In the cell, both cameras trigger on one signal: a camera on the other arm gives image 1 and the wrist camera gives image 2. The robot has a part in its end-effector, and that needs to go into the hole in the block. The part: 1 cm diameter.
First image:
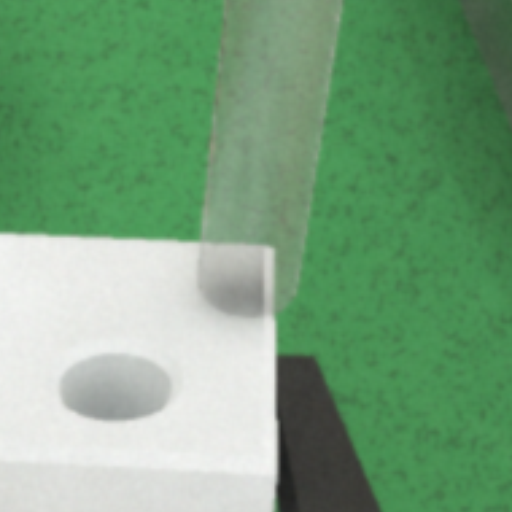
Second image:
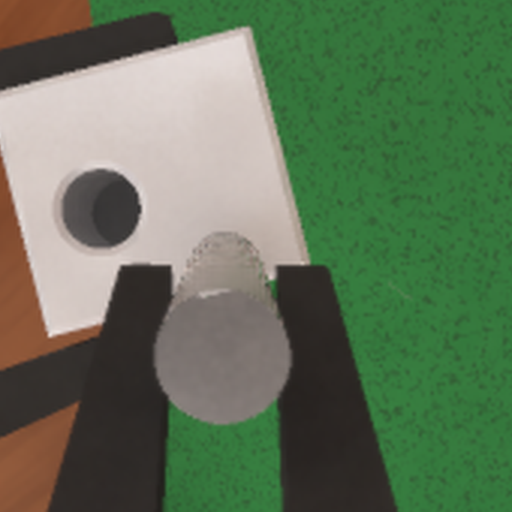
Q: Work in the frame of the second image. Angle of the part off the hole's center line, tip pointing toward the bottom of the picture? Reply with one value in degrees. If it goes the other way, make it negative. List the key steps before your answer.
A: Tip at (225, 269)
50 mm back along its center line: (224, 304)
If it were straight, that would be at (215, 279)
The difference has a component of 25.1 px toward the bottom of the picture
At about 10.0 px/mm, that's 25.1 / 10.0 = 2.5 mm
Its rear end leans asin(2.5 / 50) = 3° that way, so its tip points toward the top of the picture
Final answer: -3
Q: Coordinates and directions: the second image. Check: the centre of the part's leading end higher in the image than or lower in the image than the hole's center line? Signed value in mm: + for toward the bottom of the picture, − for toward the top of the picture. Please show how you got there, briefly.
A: Tip at (225, 269), hole at (100, 208)
Gap along the axis ≈ 0.8 mm
Pushed straight in, it lands at (225, 269)
Its miss has a component of 60.4 px toward the bottom of the picture
Scale that way ≈ 7.51 px/mm
Offset = 60.4 / 7.51 = 8.0 mm
Final answer: 8.0
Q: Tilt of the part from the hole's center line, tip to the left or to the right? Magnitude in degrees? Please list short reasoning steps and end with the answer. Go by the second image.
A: Tip at (225, 269)
50 mm back along its center line: (224, 304)
If it were straight, that would be at (215, 279)
The difference has a component of 8.4 px to the right
At about 10.01 px/mm, that's 8.4 / 10.01 = 0.8 mm
Its rear end leans asin(0.8 / 50) = 1° that way, so its tip points to the left
Final answer: 1 degree left
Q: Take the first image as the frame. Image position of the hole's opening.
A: (115, 377)
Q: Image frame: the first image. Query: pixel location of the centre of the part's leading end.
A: (245, 291)
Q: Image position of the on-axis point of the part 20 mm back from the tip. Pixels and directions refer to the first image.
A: (269, 110)
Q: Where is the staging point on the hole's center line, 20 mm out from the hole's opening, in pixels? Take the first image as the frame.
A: (114, 190)
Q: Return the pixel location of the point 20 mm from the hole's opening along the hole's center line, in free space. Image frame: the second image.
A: (83, 205)
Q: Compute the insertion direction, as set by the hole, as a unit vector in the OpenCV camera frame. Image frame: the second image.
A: [0.05, -0.02, 1.00]
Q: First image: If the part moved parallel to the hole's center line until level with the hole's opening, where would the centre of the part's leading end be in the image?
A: (245, 298)
